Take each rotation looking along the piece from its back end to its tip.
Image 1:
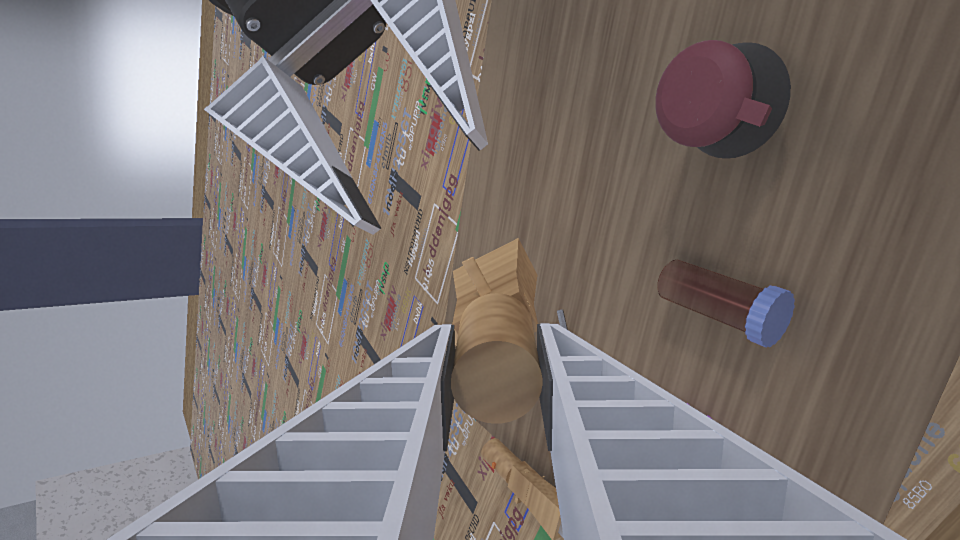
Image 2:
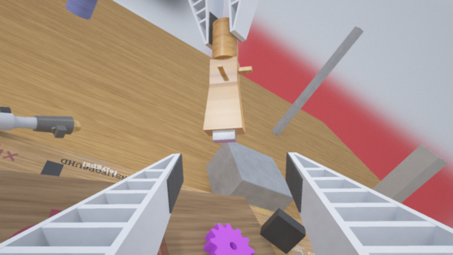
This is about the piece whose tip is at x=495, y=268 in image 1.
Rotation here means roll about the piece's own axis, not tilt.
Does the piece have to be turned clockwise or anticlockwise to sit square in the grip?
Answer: Clockwise
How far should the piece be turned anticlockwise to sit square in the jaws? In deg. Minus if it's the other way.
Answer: -26.6
